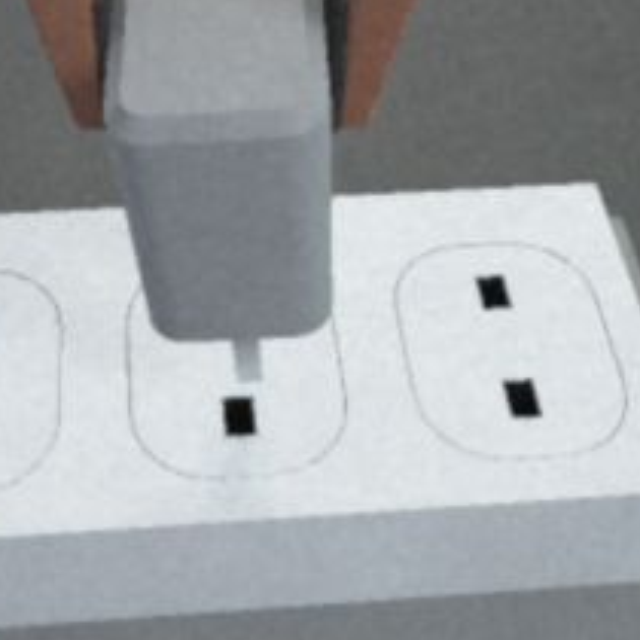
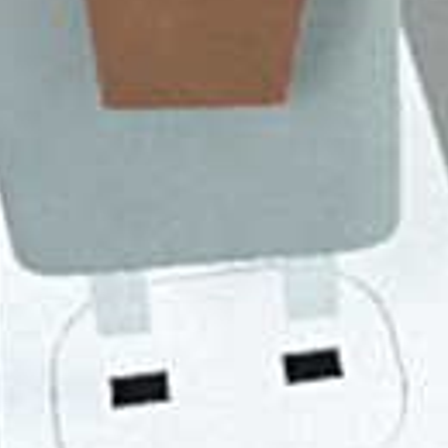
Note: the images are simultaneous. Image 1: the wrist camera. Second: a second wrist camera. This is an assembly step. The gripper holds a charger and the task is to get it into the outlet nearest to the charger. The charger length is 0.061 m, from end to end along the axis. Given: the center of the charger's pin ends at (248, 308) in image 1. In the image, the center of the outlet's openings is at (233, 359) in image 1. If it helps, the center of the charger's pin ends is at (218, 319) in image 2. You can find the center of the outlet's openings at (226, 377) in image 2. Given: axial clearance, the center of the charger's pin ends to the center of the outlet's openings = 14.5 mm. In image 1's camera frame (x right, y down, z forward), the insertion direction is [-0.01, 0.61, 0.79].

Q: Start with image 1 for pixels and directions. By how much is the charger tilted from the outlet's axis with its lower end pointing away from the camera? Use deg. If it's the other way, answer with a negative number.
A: 1
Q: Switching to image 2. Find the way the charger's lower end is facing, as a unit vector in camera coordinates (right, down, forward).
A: [0.09, 0.73, 0.68]
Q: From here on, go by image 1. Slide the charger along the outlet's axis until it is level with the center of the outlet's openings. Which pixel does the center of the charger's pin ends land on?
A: (247, 360)
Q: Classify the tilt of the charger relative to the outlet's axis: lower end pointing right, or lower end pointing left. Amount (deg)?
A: 5° right
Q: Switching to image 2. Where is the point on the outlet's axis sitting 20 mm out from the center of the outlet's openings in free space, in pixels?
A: (214, 274)
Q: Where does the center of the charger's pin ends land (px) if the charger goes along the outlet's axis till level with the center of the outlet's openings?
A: (226, 391)
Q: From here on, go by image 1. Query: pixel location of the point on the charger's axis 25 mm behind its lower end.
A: (237, 203)
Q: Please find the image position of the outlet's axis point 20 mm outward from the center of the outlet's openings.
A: (235, 286)
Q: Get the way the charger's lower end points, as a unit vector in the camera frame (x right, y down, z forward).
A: [0.08, 0.61, 0.79]
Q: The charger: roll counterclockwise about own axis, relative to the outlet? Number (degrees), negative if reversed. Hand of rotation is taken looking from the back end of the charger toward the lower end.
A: -4
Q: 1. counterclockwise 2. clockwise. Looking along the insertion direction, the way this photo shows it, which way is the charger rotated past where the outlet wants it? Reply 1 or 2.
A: 2
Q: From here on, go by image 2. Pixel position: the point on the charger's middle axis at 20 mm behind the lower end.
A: (203, 191)
